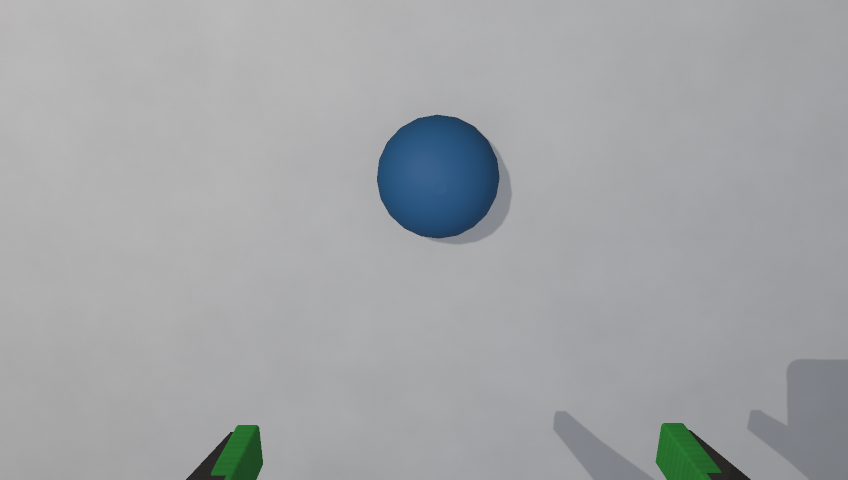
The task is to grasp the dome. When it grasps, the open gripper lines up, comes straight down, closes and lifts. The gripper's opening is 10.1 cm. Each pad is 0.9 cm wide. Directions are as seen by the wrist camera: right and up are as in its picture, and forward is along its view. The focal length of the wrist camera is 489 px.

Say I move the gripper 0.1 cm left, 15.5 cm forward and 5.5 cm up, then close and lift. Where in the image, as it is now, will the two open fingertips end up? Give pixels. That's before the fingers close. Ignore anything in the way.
(350, 234) and (526, 234)

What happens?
It slips out as the fingers close.
